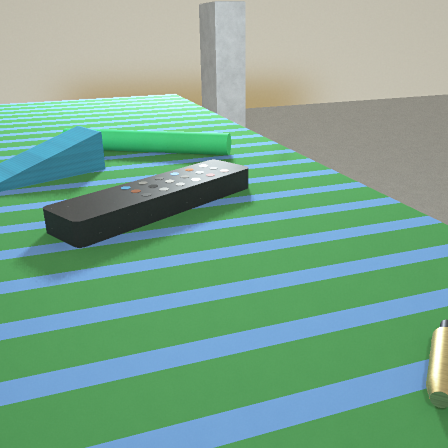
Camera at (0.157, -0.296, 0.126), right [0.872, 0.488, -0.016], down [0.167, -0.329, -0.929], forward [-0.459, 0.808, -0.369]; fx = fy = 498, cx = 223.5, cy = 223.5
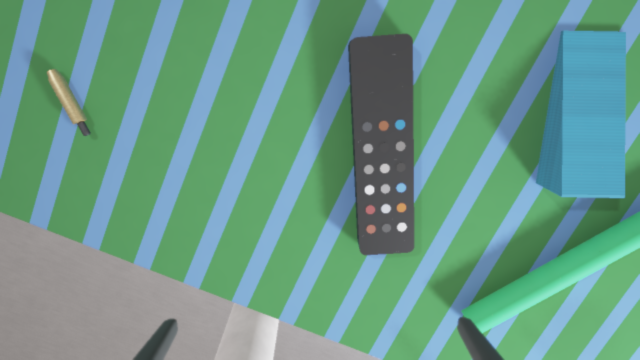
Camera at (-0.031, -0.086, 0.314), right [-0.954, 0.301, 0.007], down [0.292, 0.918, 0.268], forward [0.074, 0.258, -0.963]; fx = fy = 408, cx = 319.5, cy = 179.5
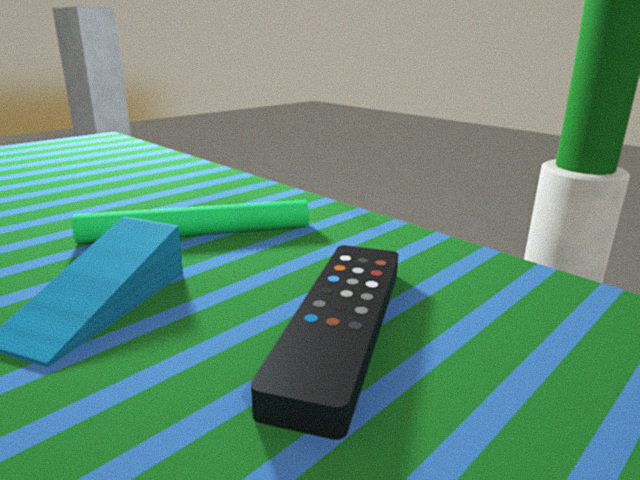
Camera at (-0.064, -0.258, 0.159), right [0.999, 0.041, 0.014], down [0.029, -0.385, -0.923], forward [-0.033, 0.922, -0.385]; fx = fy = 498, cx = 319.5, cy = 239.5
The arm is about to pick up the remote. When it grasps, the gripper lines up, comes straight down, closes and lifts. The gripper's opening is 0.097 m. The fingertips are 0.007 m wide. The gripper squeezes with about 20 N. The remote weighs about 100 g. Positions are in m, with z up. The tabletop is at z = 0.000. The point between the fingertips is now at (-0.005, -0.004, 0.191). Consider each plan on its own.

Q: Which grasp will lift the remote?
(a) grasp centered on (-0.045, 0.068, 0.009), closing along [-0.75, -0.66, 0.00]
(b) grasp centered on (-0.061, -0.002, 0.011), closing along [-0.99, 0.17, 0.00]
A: (b)

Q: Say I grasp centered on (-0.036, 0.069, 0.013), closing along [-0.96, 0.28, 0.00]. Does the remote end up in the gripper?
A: No.

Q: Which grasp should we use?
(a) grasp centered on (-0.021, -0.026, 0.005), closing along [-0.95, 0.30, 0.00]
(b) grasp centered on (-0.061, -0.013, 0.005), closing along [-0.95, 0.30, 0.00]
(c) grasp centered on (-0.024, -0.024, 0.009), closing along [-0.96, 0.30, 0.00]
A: (b)

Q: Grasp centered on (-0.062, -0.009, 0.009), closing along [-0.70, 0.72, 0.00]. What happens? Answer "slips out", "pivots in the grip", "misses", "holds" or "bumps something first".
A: slips out

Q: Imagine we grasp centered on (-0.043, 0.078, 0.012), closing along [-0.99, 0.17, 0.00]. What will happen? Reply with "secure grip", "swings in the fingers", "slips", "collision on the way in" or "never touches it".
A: never touches it

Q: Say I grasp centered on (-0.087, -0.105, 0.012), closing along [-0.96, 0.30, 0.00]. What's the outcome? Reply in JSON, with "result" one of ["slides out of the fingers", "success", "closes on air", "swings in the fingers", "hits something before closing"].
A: {"result": "closes on air"}
